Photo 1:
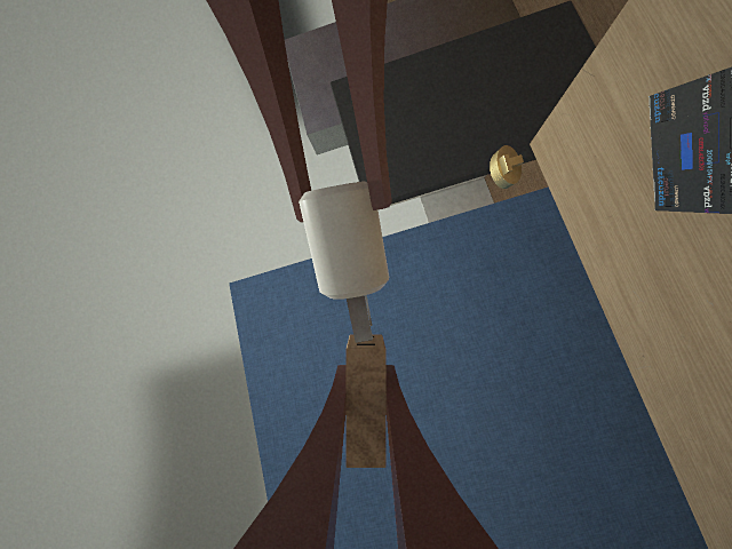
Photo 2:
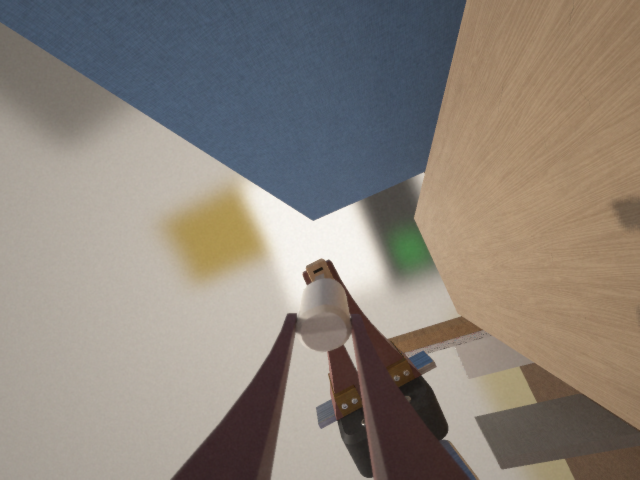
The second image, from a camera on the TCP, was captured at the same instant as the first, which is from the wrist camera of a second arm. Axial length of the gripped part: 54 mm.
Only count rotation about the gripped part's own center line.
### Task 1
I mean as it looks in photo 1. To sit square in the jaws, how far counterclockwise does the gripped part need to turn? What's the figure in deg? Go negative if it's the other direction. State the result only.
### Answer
-25
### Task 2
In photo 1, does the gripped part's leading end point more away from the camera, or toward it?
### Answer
away
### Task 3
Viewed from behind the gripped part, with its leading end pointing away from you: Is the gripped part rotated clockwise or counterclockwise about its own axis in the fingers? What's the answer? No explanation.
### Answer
counterclockwise
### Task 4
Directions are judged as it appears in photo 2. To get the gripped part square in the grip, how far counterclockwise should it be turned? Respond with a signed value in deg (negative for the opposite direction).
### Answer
-25
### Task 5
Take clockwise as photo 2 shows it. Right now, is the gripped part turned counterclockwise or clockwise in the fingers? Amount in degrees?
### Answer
counterclockwise, 25 deg
